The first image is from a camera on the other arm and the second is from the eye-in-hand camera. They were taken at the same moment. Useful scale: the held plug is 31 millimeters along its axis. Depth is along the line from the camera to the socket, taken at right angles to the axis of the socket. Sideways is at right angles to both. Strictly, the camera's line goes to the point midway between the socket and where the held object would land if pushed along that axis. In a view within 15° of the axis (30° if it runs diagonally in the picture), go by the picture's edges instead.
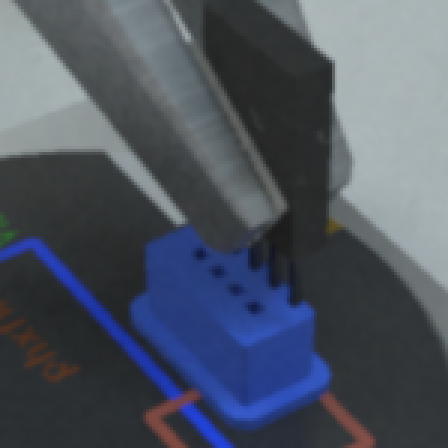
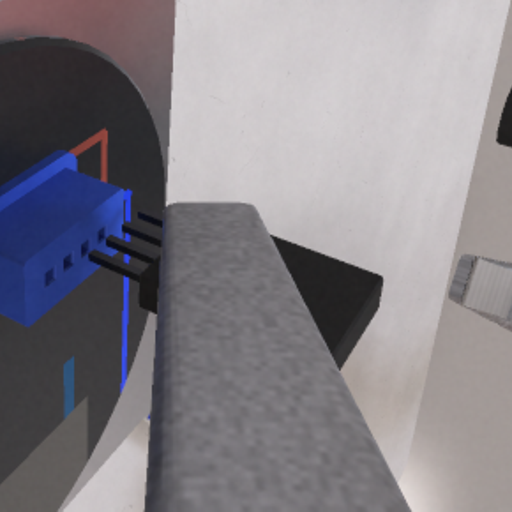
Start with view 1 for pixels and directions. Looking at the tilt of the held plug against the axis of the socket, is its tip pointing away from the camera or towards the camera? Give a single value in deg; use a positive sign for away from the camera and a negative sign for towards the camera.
0.0

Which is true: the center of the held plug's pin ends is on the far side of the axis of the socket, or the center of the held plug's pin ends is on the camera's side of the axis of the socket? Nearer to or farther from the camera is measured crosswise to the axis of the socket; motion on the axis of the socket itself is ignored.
Camera's side
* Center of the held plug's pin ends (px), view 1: (264, 276)
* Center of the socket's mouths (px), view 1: (228, 279)
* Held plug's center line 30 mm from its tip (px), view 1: (267, 35)
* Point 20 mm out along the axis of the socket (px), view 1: (227, 128)
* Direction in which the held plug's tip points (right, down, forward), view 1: [0.00, 0.64, 0.77]
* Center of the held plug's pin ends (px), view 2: (116, 233)
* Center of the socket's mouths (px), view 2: (77, 254)
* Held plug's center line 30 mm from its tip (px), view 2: (351, 329)
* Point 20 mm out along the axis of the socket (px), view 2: (223, 318)
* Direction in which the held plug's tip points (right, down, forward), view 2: [-0.82, -0.25, 0.51]
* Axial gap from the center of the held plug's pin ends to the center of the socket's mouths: 2.7 mm
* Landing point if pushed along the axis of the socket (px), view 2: (98, 225)
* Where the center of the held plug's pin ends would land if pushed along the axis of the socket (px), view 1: (264, 295)
